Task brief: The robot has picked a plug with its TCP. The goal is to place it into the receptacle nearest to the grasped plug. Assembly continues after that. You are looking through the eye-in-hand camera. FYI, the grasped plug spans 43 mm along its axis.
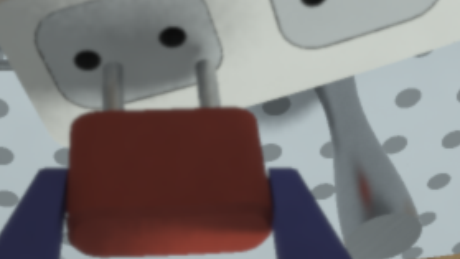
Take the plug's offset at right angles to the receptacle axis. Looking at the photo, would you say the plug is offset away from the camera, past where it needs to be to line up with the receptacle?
Yes
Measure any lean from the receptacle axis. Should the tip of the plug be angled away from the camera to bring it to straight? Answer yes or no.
yes
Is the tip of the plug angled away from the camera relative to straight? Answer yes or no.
no
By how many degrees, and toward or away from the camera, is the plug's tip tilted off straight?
3 degrees, toward the camera.
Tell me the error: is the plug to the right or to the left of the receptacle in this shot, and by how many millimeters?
To the right, 5.9 millimeters
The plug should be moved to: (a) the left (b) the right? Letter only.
a
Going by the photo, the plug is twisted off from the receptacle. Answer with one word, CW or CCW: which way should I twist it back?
CCW
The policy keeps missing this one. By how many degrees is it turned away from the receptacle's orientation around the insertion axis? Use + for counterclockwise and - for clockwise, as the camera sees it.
-18°
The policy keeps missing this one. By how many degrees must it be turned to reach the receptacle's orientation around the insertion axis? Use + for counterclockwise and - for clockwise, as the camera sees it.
18°
